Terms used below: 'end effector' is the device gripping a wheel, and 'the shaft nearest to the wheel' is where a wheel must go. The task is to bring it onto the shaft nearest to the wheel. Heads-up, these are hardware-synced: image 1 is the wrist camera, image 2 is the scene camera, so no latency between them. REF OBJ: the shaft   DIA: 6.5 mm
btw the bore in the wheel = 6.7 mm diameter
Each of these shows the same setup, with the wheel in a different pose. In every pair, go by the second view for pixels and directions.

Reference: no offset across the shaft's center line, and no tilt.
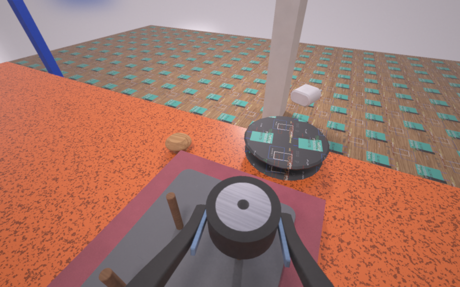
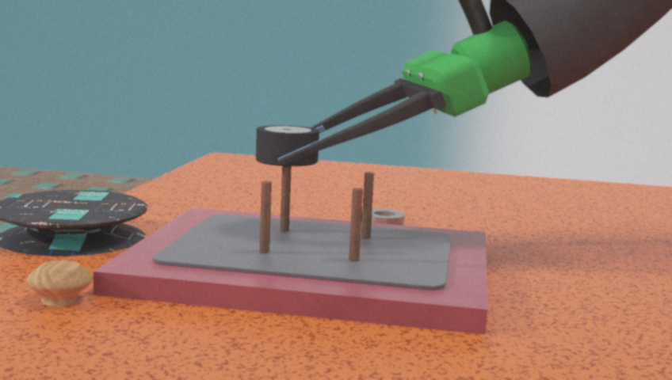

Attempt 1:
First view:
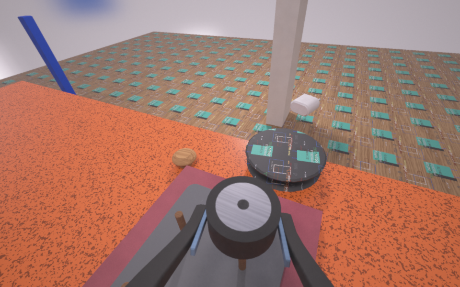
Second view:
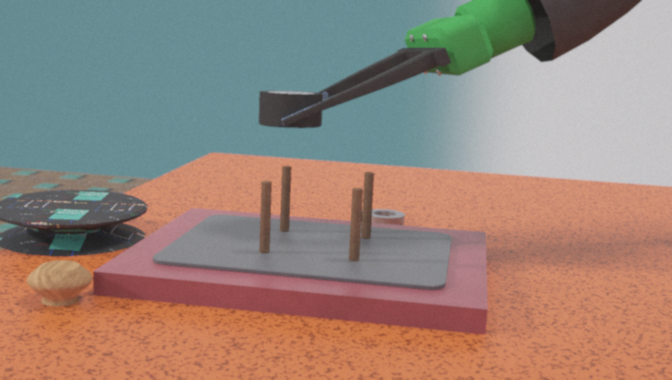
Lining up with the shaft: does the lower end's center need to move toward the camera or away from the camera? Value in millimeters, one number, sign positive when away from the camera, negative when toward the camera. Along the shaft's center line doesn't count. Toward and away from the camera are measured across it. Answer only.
-0.1
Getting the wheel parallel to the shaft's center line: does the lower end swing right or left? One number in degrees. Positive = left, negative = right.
0.2
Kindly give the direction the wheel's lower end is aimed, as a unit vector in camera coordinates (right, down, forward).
[-0.04, 0.99, 0.15]

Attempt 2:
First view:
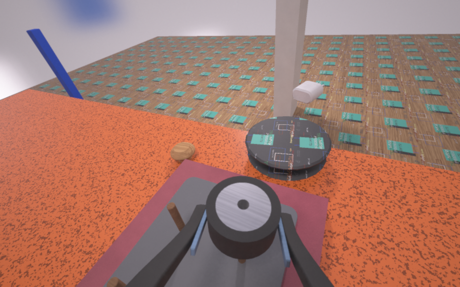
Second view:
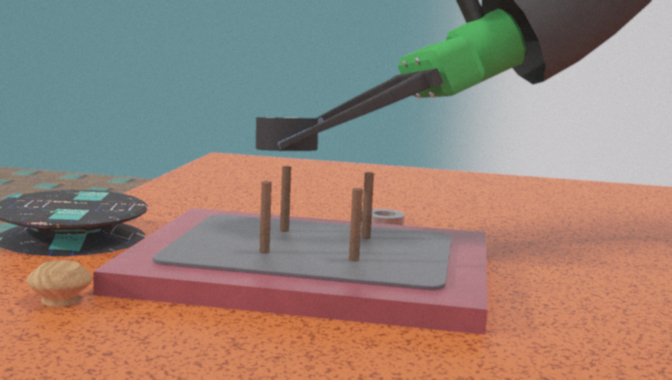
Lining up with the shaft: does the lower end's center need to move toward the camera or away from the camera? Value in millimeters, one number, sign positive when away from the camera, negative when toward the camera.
-4.0
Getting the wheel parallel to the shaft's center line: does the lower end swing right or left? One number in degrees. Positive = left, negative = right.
1.2
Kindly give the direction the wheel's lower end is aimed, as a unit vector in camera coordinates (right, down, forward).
[-0.02, 1.00, 0.08]
